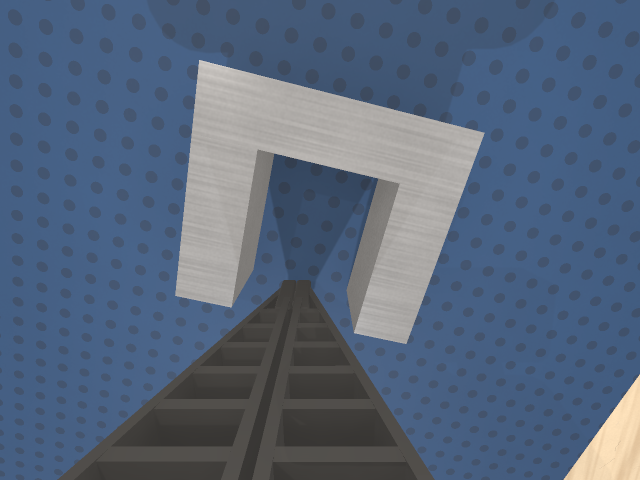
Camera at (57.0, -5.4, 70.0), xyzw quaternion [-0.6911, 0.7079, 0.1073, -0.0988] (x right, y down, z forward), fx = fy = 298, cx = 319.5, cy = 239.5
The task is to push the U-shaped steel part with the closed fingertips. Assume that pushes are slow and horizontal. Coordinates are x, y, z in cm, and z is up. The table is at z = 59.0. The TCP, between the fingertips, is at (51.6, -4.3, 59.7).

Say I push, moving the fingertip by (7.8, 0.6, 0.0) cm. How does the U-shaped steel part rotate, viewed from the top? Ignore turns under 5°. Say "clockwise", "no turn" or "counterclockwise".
clockwise

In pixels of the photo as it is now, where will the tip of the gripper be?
(264, 67)
